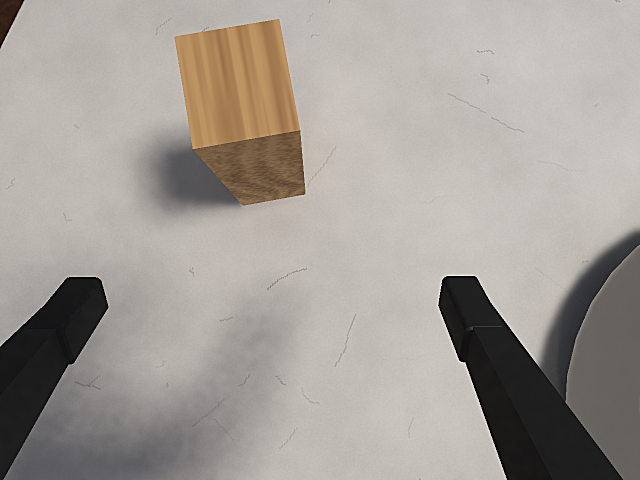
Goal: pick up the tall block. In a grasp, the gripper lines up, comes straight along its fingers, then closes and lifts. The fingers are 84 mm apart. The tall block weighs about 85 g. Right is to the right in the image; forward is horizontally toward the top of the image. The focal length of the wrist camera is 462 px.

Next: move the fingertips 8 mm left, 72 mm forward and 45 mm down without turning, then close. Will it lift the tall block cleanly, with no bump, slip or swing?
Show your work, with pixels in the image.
Open fingertips: (149, 91) and (380, 92)
Their height above the table: 88 mm
Way in: clear.
The fingers overlap it by 24 mm from their tips.
Width at the pads: 38 mm
Once gripped, the pads press on it head-on.
Weight: about 85 g
Center of mass: (256, 135)
The pads can hold that.
Answer: Yes.

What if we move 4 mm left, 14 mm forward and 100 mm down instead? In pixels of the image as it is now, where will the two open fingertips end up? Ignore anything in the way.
(193, 260) and (371, 259)

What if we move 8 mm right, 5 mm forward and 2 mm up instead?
(136, 270) and (474, 269)

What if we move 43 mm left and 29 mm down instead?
(9, 291) and (279, 290)

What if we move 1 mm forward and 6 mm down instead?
(116, 287) and (433, 286)

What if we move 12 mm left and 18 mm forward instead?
(62, 221) and (392, 220)

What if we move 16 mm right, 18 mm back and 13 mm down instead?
(182, 356) and (485, 355)

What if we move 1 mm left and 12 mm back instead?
(101, 341) and (438, 339)
